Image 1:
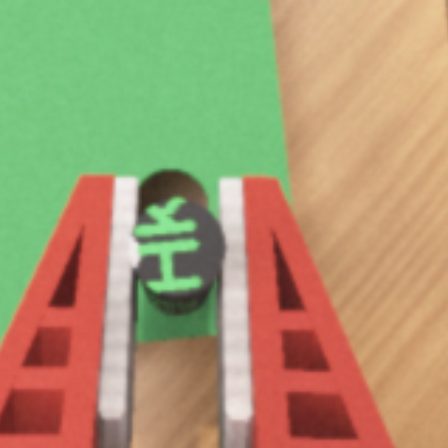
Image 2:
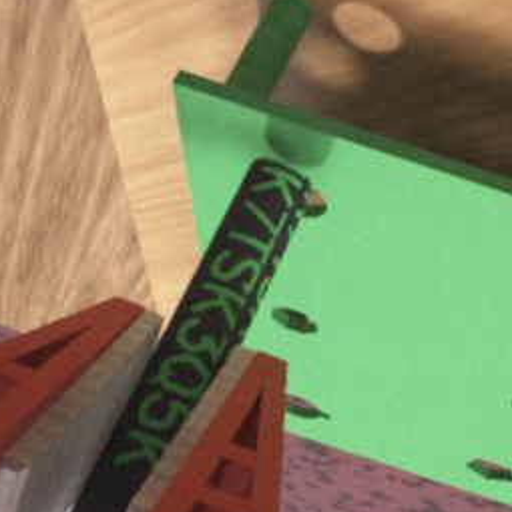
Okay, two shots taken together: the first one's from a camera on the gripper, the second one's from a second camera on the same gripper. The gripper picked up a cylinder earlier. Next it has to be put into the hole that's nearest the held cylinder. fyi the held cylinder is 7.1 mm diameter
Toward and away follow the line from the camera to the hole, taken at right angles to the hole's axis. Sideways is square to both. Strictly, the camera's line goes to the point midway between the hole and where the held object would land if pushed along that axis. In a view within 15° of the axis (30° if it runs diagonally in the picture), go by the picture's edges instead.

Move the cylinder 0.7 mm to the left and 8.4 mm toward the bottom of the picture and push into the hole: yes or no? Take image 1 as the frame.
No. That move goes the wrong way. Shift the cylinder 0.7 mm to the left and 8.4 mm toward the top of the picture. Then push it straight in.
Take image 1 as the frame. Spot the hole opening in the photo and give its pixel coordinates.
[170, 206]
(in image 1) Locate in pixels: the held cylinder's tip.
[177, 282]
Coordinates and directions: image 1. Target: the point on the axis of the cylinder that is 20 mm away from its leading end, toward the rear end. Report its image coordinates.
[177, 270]
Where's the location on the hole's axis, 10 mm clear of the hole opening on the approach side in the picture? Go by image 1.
[170, 196]
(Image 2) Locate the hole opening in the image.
[292, 196]
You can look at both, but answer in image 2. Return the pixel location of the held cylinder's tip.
[281, 179]
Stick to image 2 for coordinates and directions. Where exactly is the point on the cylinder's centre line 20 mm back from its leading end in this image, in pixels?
[201, 341]
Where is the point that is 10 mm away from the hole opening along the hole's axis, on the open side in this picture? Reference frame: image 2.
[258, 268]
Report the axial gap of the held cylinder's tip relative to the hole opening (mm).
3.3
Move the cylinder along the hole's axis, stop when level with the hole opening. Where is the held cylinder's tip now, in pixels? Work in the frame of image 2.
[293, 155]
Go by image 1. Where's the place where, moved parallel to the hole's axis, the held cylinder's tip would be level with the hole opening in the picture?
[177, 284]
